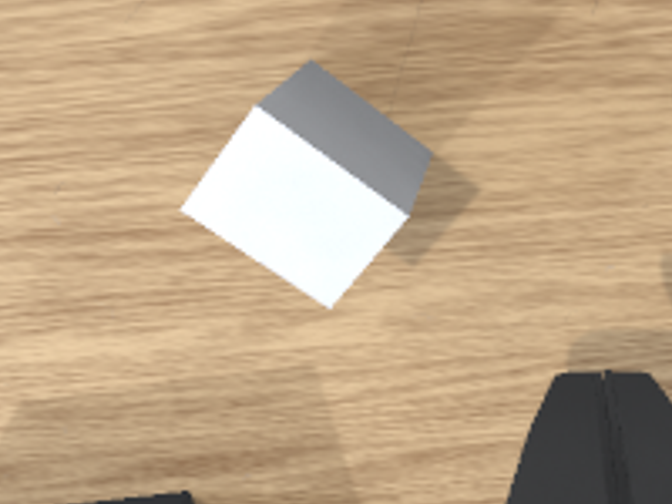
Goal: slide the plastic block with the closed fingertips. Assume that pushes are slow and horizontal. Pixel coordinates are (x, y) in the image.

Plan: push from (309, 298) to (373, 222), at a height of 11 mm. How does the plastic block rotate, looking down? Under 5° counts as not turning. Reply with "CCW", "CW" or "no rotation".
CCW
